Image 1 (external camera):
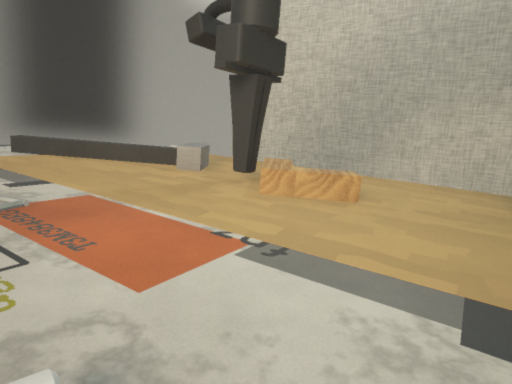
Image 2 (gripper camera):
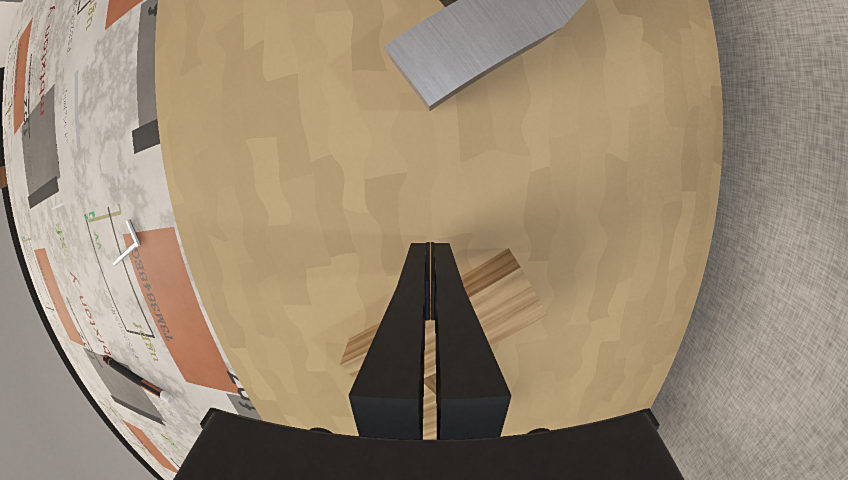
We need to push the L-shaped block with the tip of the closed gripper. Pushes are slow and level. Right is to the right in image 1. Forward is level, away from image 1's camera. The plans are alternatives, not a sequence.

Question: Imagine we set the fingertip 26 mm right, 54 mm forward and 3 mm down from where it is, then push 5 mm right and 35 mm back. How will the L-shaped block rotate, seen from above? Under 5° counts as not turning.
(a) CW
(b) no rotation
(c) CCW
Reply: b

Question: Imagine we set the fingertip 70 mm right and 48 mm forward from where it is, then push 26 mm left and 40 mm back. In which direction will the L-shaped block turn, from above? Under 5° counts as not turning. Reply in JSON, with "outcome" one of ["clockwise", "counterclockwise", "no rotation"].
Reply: {"outcome": "counterclockwise"}

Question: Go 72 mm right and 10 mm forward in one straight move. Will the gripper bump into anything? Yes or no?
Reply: Yes
